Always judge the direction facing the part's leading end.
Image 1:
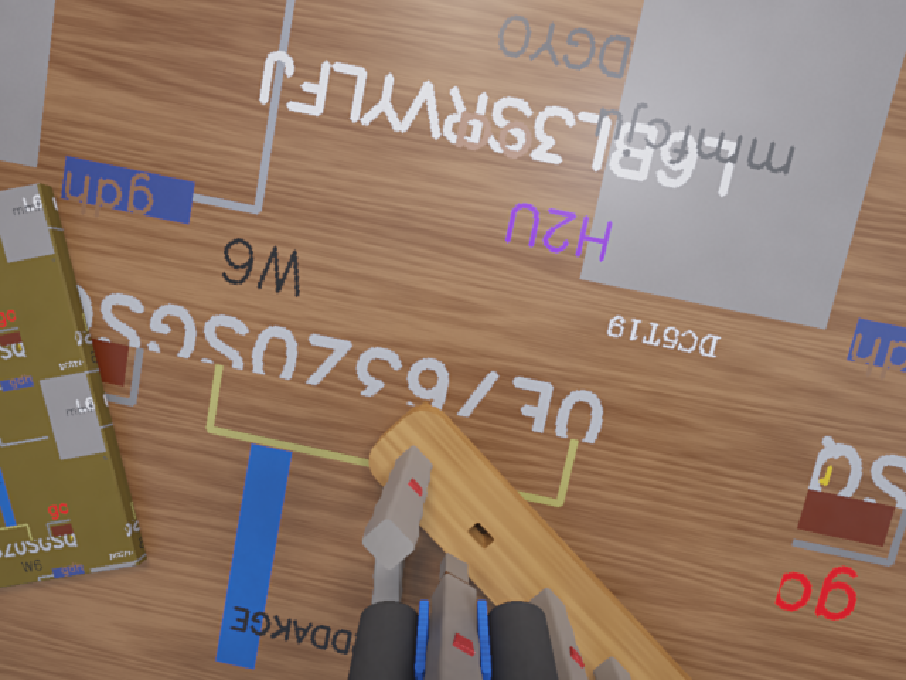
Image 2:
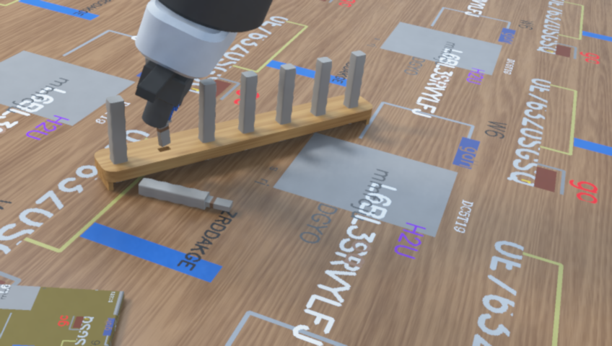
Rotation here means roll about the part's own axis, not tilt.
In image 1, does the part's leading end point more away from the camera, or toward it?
Away

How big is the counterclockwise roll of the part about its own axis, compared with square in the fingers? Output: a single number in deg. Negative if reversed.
29
